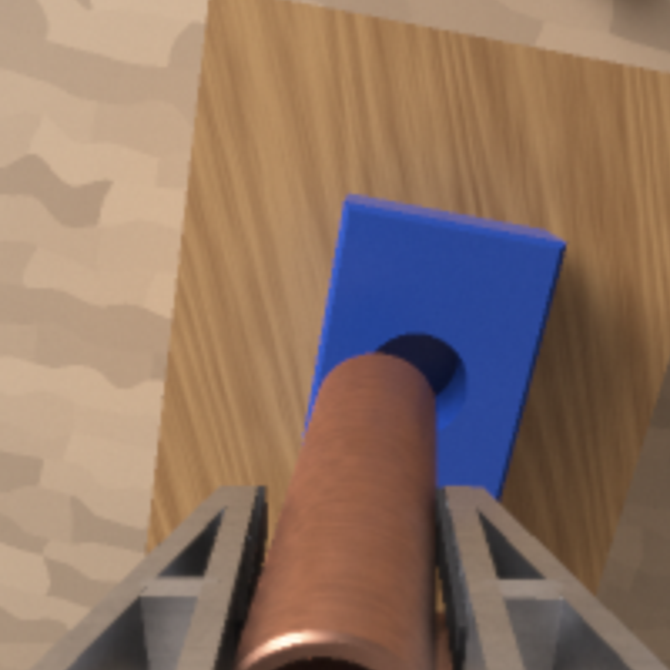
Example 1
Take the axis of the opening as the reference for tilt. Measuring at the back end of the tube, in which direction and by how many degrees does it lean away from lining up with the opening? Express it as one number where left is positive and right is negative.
+3°
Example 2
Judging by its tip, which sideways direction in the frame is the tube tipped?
Right
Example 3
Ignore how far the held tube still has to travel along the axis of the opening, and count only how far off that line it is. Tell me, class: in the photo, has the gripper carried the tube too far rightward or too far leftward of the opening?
It has carried it too far leftward.
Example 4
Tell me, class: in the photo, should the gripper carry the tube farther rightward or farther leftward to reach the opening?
It should carry it farther rightward.
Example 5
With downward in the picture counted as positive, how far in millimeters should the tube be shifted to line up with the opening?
+4.9 mm
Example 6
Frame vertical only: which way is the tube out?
Toward the top
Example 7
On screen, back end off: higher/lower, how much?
Lower, 6°
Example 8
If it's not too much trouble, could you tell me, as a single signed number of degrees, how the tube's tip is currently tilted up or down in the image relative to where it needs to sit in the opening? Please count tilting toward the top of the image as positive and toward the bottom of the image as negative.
+6°
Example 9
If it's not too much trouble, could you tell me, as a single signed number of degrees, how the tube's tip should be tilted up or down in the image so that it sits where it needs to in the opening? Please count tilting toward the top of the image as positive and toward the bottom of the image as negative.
-6°
